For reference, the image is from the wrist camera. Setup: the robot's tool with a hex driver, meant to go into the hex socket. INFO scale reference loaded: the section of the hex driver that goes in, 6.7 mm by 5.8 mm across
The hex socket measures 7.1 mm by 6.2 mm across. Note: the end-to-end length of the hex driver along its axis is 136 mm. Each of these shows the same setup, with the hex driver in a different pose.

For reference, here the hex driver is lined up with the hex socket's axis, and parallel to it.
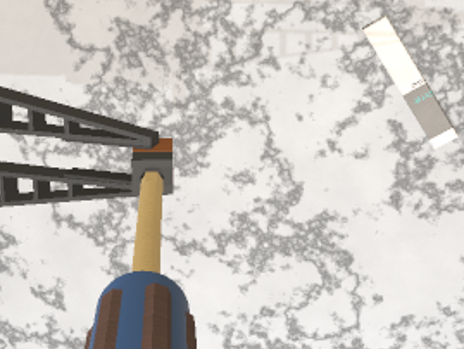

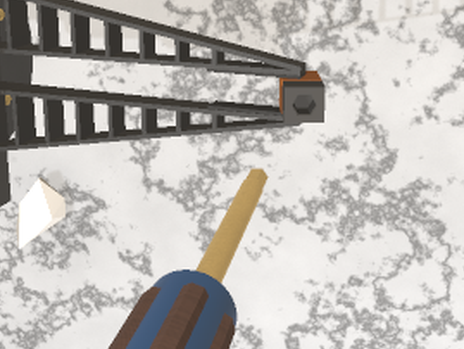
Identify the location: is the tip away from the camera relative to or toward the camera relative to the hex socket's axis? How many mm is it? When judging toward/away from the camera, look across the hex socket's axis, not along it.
away, 15.7 mm
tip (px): x=257, y=176
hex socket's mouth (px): x=304, y=105

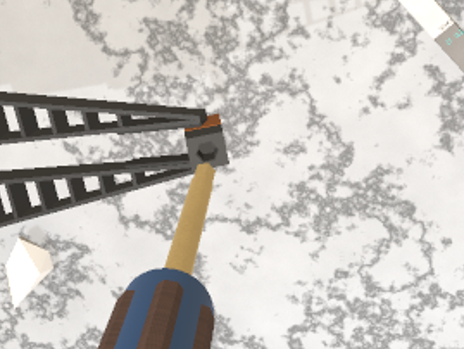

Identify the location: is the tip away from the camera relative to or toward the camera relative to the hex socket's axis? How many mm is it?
away, 0.2 mm
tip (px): x=205, y=172
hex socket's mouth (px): x=207, y=151
